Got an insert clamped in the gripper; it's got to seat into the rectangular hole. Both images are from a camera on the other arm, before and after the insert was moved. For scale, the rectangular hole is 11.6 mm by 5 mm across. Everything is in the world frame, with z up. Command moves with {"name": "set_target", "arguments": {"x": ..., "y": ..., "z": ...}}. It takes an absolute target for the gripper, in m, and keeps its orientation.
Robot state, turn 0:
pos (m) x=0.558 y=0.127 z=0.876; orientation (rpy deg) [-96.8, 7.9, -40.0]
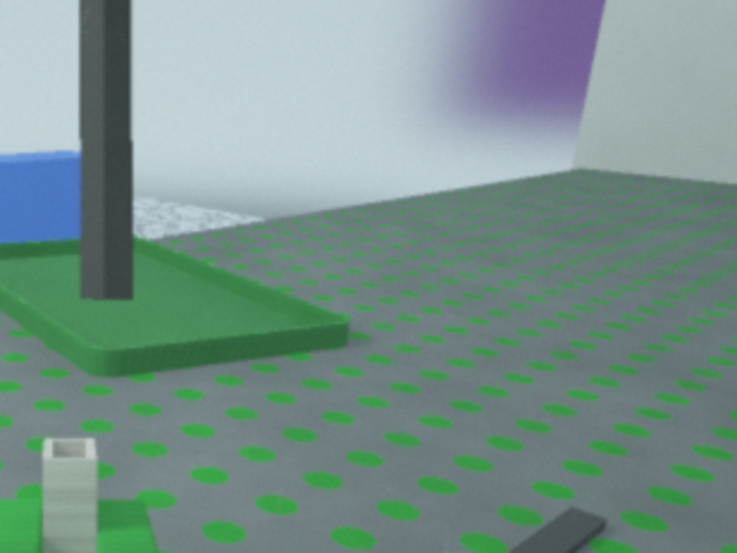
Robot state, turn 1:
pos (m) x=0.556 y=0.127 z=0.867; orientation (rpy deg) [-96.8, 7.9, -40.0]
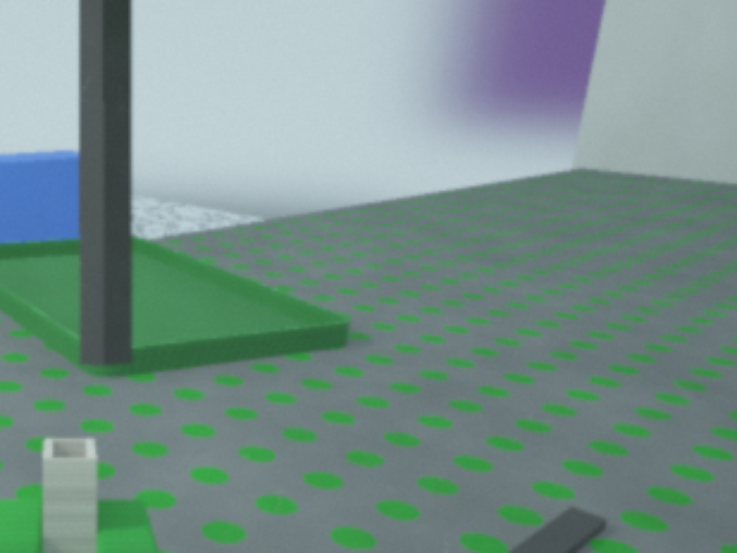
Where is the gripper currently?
x=0.556 y=0.127 z=0.867

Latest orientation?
[-96.8, 7.9, -40.0]
